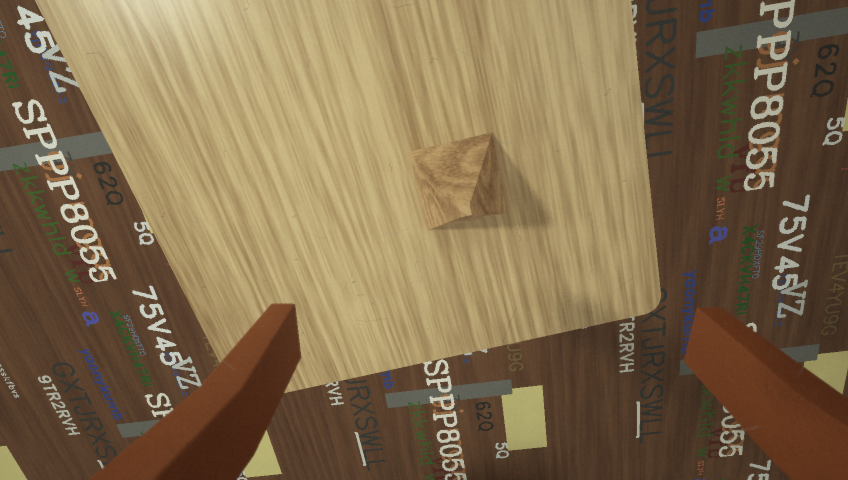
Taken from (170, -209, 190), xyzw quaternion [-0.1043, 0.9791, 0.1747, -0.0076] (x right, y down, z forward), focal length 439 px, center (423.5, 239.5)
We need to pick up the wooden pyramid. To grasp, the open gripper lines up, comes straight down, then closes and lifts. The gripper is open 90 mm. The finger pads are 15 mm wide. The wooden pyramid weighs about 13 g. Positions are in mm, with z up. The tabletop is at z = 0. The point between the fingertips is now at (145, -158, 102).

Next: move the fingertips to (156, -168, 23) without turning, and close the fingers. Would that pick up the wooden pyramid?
Yes
